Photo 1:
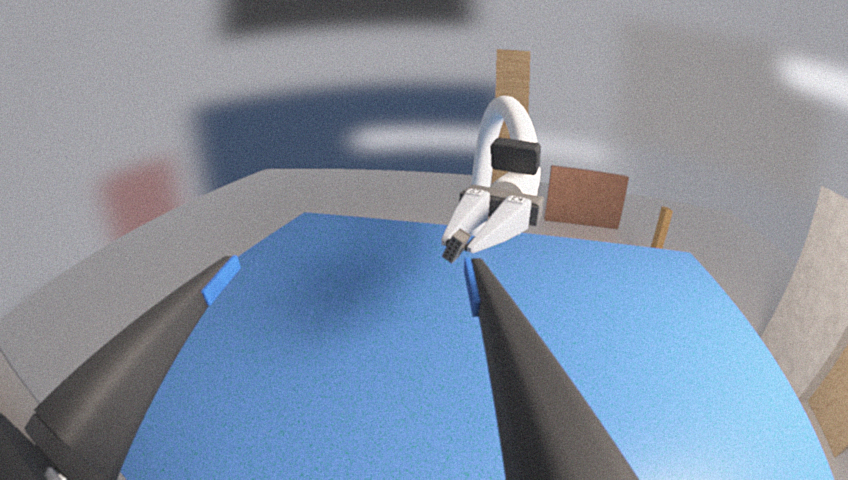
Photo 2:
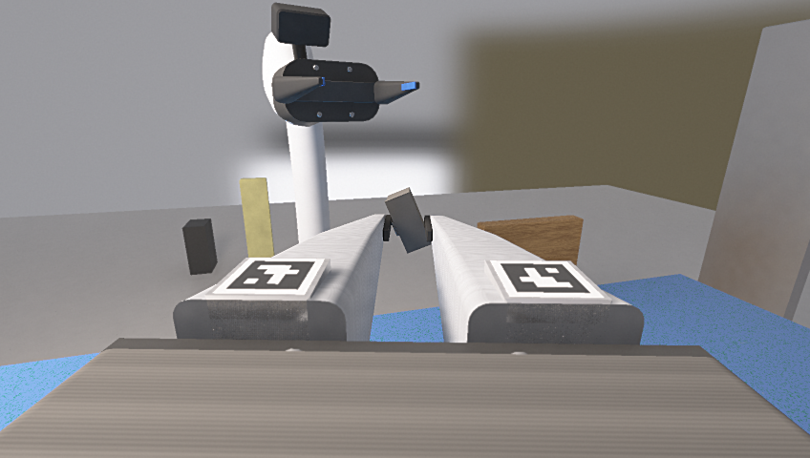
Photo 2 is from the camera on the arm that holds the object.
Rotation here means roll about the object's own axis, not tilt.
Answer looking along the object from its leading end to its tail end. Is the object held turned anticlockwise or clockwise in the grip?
Clockwise
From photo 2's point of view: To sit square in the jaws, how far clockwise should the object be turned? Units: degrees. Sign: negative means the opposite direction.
+23
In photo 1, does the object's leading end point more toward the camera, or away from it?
Toward
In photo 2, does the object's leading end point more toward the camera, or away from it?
Away
